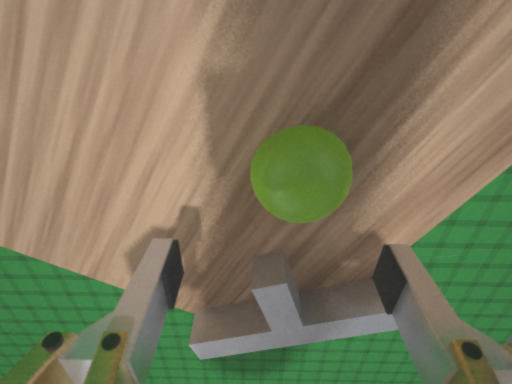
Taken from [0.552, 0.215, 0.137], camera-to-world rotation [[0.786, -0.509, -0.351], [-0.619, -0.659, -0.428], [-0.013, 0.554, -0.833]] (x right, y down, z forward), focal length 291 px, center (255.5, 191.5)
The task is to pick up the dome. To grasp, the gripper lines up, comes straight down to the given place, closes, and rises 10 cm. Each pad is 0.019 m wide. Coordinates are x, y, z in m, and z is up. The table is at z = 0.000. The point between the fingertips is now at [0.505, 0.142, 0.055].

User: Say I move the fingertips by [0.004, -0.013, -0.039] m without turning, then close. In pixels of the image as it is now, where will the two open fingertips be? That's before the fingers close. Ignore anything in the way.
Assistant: [222, 211] and [371, 214]

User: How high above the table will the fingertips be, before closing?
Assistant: 0.016 m

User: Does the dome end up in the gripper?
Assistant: No

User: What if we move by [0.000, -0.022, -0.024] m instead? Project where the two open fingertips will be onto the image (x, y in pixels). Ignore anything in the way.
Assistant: [223, 245] and [380, 249]

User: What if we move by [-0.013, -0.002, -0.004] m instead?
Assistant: [165, 264] and [347, 269]
